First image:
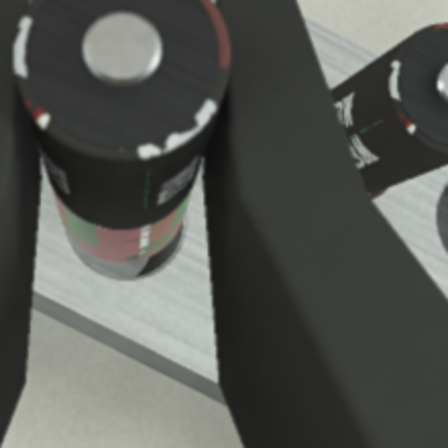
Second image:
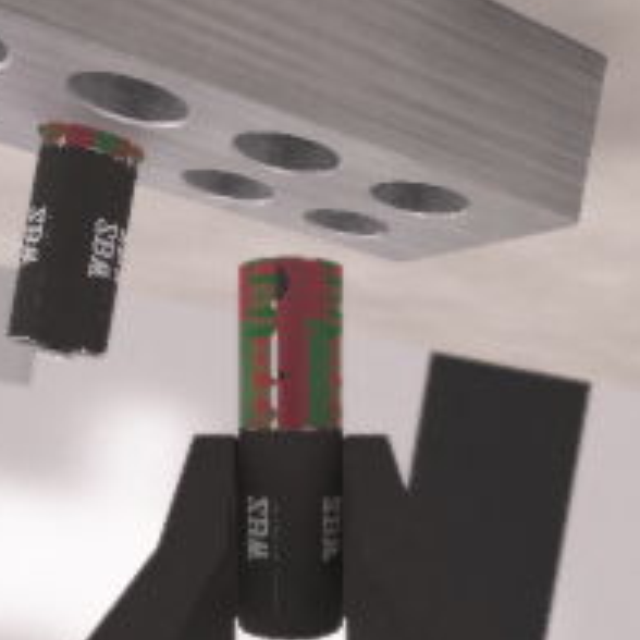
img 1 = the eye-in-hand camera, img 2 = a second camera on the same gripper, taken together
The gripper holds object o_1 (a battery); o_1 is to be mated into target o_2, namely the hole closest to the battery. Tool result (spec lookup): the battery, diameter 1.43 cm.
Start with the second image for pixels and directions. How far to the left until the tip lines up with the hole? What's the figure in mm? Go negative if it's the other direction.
3
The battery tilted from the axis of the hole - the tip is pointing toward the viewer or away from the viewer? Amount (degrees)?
Toward, 2 degrees
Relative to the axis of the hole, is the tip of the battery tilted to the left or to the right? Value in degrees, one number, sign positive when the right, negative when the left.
-10
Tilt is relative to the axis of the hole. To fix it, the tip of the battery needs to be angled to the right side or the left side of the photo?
It needs to be angled to the right side.
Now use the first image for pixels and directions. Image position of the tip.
[122, 199]
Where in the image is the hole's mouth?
[126, 217]
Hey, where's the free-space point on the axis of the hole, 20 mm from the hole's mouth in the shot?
[159, 192]
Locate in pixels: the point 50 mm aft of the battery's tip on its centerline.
[122, 52]
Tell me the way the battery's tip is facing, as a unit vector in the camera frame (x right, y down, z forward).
[0.00, 0.26, 0.97]
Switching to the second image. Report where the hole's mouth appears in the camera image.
[286, 155]
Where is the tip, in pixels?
[290, 265]
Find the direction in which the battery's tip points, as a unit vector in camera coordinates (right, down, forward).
[0.00, -1.00, -0.05]
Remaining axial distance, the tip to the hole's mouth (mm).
15 mm
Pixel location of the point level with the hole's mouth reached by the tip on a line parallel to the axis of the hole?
[308, 159]
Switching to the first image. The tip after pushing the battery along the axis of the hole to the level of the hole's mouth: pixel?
[102, 216]
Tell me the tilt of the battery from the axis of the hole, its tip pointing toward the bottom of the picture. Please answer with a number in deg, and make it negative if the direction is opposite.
2
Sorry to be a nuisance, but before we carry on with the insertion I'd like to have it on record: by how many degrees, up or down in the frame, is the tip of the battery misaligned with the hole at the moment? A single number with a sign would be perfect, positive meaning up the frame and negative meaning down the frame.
-2°
